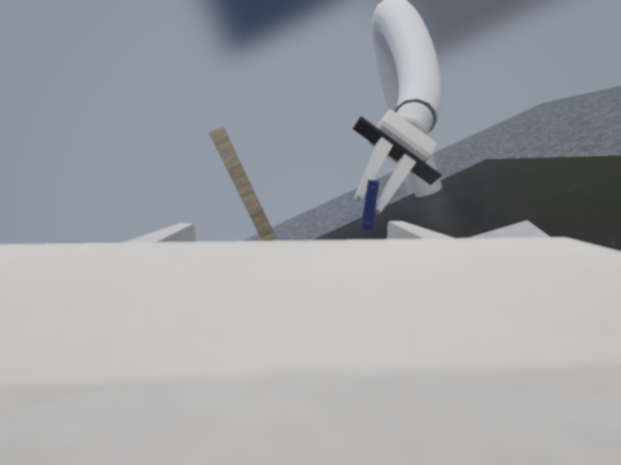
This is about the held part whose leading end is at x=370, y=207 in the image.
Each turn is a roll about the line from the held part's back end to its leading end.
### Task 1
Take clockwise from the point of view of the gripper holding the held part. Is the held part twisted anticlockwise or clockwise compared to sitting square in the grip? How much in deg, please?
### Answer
29° clockwise

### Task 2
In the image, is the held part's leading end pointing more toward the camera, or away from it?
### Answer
Toward
